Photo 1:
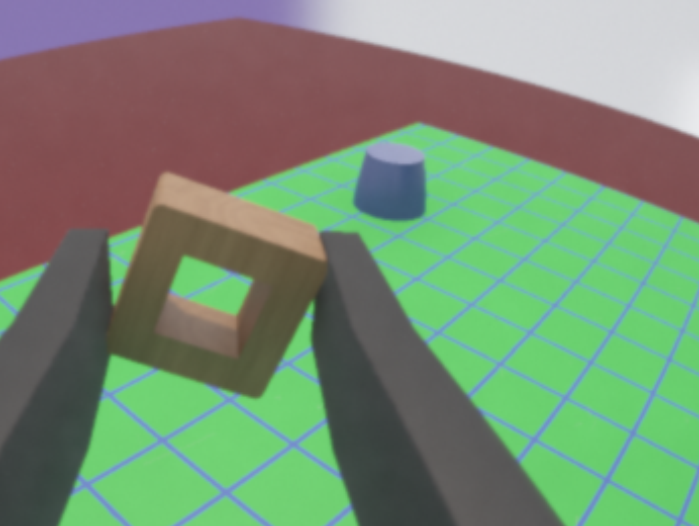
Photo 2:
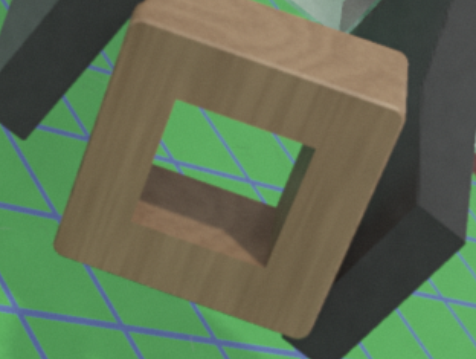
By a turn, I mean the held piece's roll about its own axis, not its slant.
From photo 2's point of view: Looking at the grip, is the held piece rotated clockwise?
no
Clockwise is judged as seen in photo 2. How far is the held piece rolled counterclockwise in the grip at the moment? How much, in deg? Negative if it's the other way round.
20
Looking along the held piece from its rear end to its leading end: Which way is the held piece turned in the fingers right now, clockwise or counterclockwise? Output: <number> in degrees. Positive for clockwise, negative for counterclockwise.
20
